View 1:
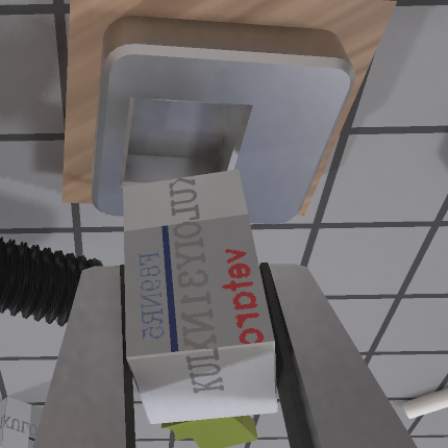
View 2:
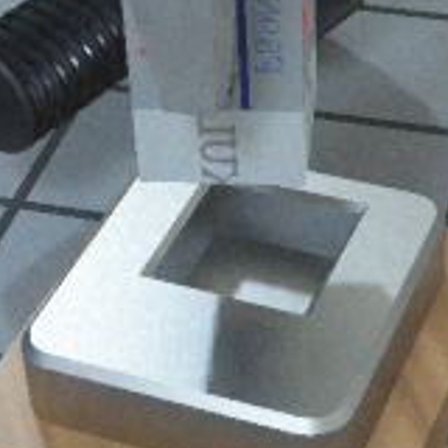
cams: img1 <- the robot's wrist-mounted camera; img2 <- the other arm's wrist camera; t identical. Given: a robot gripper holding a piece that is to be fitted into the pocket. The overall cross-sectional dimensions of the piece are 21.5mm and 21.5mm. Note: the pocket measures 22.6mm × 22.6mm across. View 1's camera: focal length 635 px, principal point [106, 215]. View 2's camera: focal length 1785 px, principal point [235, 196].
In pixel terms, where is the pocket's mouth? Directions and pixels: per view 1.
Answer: [181, 148]
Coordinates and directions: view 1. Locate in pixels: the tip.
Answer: [186, 216]
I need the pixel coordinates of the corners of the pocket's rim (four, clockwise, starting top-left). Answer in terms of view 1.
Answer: [134, 101], [246, 109], [223, 190], [123, 184]
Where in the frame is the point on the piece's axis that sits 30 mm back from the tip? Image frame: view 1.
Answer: [201, 347]
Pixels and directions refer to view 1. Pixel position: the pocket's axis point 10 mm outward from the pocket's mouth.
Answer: [186, 180]
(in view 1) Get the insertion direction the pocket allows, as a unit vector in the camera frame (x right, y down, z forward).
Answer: [0.00, -0.72, 0.70]
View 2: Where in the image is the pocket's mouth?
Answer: [255, 239]
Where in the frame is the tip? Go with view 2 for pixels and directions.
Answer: [230, 135]
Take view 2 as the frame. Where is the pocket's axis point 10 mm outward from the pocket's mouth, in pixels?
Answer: [252, 182]
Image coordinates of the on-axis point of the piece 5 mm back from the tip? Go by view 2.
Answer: [229, 105]
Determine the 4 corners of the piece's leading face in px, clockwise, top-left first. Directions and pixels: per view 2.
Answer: [161, 88], [316, 91], [305, 187], [139, 182]
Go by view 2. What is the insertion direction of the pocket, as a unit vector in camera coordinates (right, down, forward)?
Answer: [0.05, 0.78, 0.62]
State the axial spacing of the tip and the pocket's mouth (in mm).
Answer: 17.2 mm
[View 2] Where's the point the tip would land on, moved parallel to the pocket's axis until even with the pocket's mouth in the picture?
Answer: [236, 235]
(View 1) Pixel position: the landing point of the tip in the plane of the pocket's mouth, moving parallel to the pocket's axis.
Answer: [179, 159]
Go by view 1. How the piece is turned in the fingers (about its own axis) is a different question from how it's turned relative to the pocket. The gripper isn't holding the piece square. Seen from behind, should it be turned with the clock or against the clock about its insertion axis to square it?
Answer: It should be turned with the clock.
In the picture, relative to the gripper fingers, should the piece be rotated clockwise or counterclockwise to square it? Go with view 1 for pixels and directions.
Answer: It should be rotated clockwise.
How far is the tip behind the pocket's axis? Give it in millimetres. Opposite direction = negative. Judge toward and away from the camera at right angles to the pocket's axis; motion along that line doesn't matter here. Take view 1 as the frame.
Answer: 2.8
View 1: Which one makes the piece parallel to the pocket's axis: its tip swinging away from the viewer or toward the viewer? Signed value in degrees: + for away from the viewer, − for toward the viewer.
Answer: 0
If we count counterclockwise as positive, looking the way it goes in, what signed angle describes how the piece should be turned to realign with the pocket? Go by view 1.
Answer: -17°
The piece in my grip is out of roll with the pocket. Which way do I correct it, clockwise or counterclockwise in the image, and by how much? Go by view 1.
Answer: Clockwise, by 17°.
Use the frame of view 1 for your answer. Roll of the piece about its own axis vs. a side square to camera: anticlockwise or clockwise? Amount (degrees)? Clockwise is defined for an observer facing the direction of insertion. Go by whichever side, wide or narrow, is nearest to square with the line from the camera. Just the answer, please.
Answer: anticlockwise, 2°
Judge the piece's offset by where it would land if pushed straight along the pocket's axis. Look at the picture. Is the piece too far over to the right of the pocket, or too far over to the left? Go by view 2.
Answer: left
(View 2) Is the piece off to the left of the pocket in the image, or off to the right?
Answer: It's off to the left.
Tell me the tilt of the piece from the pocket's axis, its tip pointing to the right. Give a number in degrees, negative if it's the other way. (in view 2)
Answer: 0
